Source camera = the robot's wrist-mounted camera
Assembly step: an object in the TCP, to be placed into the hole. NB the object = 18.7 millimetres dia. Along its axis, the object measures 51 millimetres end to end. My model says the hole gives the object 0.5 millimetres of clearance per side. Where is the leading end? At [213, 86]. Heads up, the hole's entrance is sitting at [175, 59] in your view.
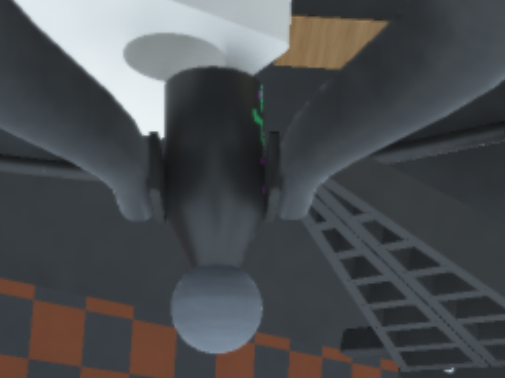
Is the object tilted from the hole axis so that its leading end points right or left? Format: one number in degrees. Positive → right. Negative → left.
-4
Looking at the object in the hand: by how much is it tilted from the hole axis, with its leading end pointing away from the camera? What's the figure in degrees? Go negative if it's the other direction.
-2
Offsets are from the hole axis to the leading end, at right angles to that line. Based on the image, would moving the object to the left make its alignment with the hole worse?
No
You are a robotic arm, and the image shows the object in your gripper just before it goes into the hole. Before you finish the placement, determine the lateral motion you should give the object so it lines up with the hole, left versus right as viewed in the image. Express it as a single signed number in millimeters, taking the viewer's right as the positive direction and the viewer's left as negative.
-7.5 mm
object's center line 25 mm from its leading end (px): [215, 215]
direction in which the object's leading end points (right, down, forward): [-0.02, -0.99, 0.12]
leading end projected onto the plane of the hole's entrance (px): [214, 62]
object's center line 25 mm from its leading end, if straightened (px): [206, 213]
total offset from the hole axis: 7.5 mm
